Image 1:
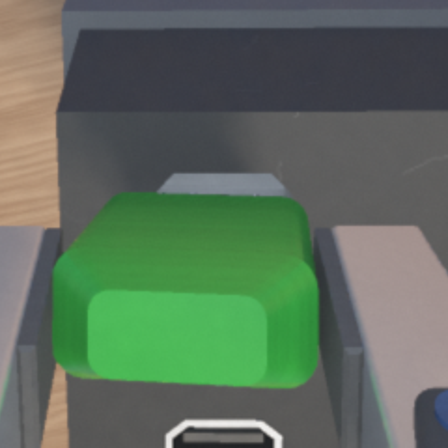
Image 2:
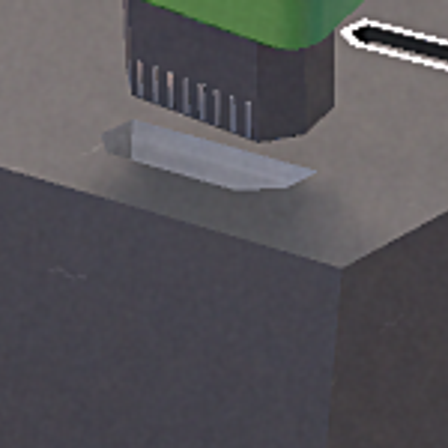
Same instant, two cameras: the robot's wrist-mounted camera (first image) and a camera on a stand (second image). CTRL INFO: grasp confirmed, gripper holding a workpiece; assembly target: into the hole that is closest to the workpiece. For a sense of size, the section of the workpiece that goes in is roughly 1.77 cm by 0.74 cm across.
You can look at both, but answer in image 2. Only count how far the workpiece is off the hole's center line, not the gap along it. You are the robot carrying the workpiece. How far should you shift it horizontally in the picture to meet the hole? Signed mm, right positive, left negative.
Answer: -1 mm

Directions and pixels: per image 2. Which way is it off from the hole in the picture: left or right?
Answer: Right

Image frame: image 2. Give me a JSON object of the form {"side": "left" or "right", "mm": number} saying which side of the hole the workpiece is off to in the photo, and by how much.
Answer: {"side": "right", "mm": 1}

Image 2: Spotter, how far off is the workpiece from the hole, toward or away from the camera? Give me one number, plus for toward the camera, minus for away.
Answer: +1 mm

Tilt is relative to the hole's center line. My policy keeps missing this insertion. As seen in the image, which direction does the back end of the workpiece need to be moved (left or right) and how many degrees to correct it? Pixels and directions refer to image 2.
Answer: Right, 5 degrees

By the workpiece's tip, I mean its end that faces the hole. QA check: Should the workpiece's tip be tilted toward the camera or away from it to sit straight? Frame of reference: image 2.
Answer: The tip should be tilted 17° toward the camera.
